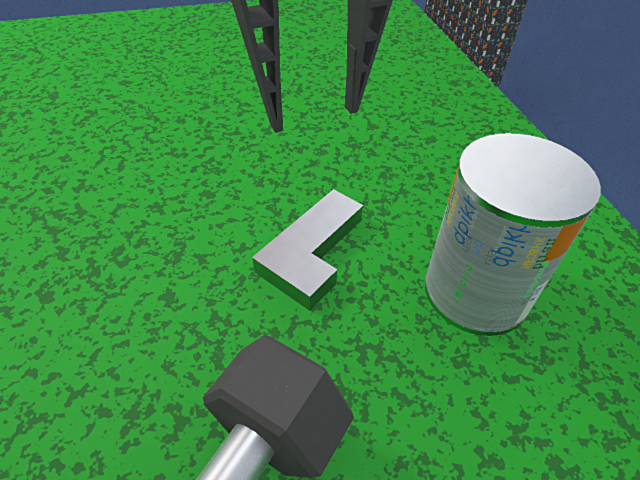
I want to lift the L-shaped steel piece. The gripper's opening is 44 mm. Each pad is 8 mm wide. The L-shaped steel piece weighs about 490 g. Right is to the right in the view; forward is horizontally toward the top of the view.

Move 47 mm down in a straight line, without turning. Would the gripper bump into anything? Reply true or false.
false
